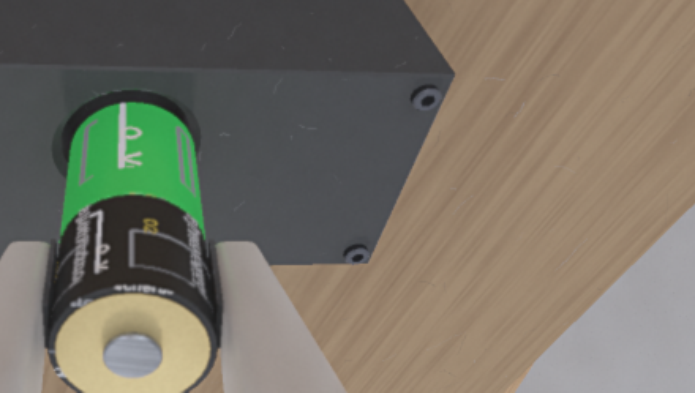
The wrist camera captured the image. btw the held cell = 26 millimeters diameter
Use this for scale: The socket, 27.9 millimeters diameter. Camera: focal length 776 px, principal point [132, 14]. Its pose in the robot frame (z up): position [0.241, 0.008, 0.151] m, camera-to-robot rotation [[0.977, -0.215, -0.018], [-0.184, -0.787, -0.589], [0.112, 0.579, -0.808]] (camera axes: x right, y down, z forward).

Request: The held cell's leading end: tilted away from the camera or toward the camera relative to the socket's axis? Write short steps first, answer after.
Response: If it were straight, the held cell would be seen about 46° from end-on
It's seen about 36° from end-on
Its back end leans 46 - 36 = 10° toward the camera, so its leading end points away from the camera
=> away
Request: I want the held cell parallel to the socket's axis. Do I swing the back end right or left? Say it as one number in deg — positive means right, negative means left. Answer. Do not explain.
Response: 5
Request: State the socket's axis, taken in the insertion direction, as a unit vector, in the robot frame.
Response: [0.00, 0.00, -1.00]
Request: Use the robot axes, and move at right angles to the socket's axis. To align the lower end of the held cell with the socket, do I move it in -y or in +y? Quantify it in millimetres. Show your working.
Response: Move right ≈ -0.9 mm, along [1.00, -0.08, 0.00]
Move away from the camera ≈ -0.1 mm, along [-0.08, -1.00, 0.00]
y: -0.9 × -0.08 + -0.1 × -1.0 = 0.2 mm
=> +y, 0.2 mm
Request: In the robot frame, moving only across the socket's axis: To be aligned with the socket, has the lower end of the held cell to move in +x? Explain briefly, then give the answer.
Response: Move right ≈ -0.9 mm, along [1.00, -0.08, 0.00]
Move away from the camera ≈ -0.1 mm, along [-0.08, -1.00, 0.00]
x: -0.9 × 1.0 + -0.1 × -0.08 = -0.9 mm
=> no
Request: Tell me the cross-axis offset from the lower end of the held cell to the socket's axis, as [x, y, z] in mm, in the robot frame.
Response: [-0.9, 0.2, 0.0]
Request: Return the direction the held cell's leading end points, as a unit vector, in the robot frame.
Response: [0.08, -0.19, -0.98]
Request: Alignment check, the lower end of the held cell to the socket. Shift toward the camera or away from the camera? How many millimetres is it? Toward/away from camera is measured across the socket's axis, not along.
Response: toward, 0.1 mm
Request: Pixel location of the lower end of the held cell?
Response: [132, 154]
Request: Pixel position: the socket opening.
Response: [126, 145]
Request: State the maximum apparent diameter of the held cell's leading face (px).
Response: 124 px
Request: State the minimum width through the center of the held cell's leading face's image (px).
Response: 101 px
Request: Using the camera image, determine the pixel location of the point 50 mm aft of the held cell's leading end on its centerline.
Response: [132, 351]
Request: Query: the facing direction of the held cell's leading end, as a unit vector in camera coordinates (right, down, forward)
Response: [0.00, -0.44, 0.90]
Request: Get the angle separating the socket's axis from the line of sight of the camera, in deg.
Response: 46°
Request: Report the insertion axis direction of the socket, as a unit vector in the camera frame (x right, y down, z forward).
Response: [-0.11, -0.58, 0.81]
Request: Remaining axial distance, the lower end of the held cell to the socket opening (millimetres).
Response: 2.6 mm
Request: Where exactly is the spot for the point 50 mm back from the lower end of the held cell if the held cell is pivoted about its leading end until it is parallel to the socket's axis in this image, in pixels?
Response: [168, 384]
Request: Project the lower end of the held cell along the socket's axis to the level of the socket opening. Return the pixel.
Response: [131, 145]
